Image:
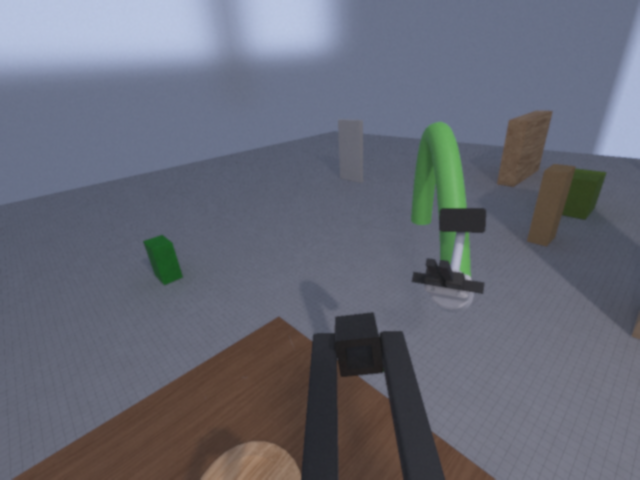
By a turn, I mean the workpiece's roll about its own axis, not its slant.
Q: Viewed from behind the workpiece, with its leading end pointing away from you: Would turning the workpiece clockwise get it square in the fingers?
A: Yes
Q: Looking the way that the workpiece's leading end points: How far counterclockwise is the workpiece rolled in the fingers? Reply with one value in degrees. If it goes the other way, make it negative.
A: +5
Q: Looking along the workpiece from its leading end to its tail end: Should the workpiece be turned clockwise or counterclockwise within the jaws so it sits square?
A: Counterclockwise
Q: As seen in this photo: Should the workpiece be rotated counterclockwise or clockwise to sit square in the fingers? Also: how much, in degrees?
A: Clockwise, 5°
